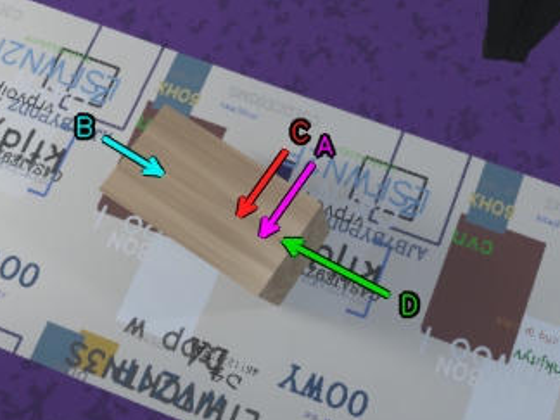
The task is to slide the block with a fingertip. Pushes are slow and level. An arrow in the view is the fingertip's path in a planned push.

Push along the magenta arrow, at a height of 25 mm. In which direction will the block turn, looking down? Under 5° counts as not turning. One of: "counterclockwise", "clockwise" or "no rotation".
clockwise
